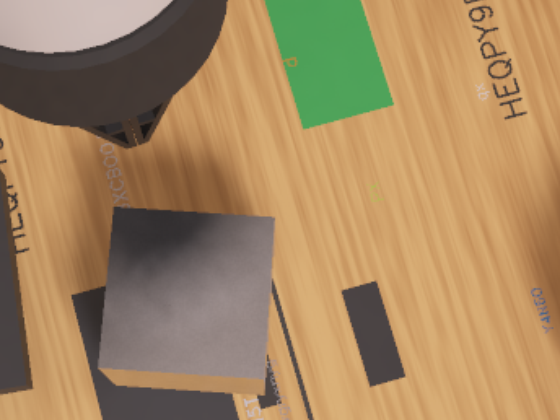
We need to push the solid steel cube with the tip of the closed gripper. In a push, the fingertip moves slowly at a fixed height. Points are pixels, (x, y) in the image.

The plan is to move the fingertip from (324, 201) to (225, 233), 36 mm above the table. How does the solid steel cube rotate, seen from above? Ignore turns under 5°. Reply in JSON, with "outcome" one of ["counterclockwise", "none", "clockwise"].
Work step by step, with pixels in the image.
In the image, it goes mostly left.
The center of mass is at (192, 304). Projected to the push's height, it's at (189, 297).
The push's line passes above the center of mass.
Pushing left, above the center of mass, turns it counterclockwise.
Answer: {"outcome": "counterclockwise"}
